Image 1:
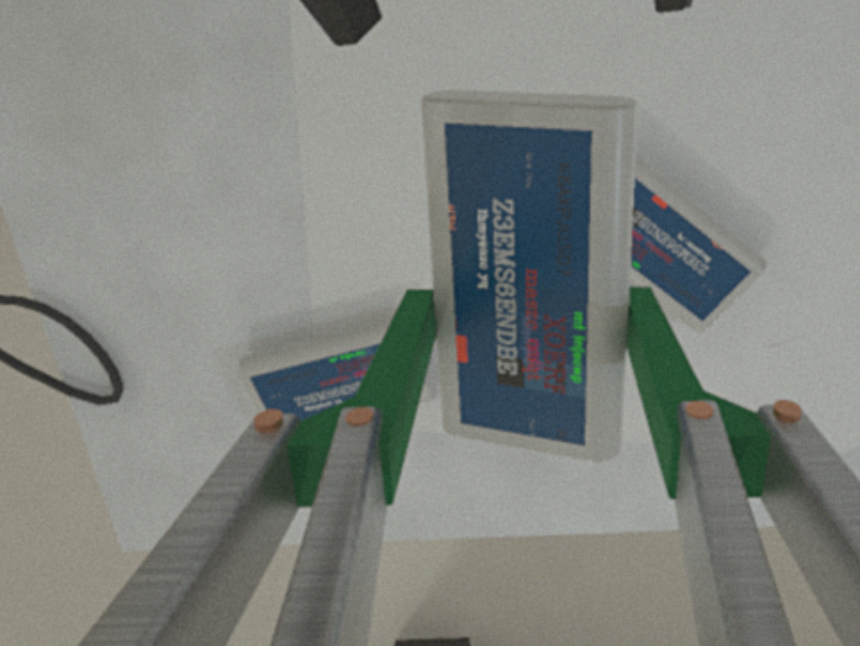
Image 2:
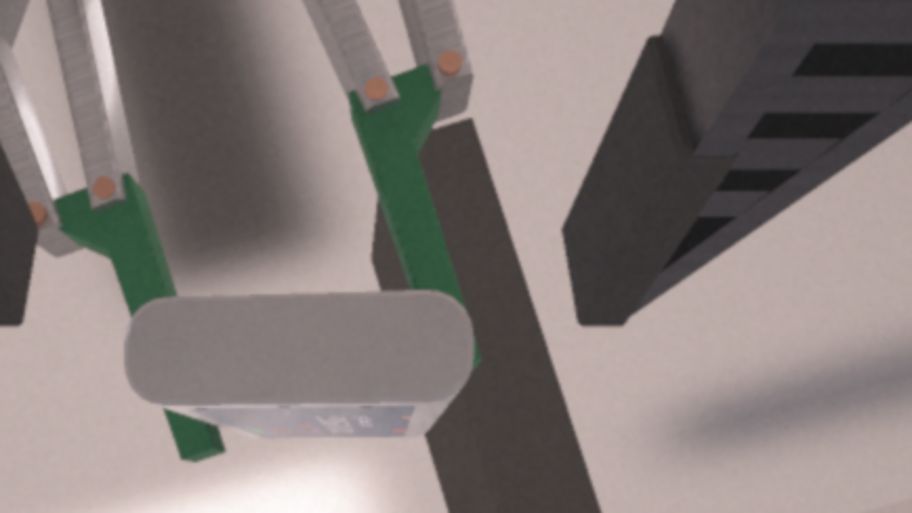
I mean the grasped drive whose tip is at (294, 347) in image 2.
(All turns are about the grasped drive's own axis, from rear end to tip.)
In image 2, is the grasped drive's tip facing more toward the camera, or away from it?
Toward

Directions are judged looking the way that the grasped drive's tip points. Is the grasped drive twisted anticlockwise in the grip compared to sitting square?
Yes

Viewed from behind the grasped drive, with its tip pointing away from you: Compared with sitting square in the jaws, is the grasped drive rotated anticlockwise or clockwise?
Anticlockwise
